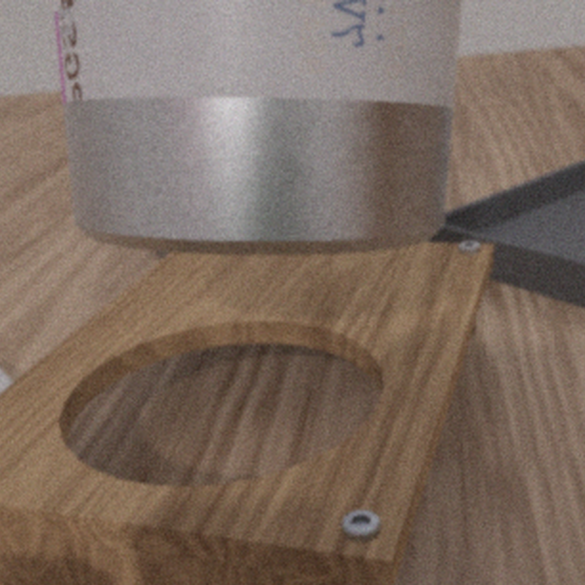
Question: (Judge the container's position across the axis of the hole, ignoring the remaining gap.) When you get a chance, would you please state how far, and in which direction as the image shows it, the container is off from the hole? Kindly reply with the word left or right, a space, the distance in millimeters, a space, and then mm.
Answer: right 10.9 mm

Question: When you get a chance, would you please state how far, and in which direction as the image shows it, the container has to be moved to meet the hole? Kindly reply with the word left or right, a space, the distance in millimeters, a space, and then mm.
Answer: left 10.9 mm

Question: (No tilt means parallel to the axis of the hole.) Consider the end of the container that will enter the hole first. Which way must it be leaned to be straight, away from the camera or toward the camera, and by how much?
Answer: Away from the camera, 12°

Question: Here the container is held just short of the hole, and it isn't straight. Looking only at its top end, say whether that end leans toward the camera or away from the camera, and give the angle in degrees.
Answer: Away from the camera, 12°

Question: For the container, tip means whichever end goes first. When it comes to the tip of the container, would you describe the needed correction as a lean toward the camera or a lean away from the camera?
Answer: Away

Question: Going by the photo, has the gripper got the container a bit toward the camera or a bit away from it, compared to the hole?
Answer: A bit toward the camera, 6.5 mm.

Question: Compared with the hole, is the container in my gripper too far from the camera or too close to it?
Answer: It's too close to the camera.

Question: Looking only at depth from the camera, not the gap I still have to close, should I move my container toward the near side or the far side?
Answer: Toward the far side.

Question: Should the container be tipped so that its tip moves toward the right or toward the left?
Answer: Its tip should move toward the right.

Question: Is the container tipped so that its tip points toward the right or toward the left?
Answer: Its tip points toward the left.
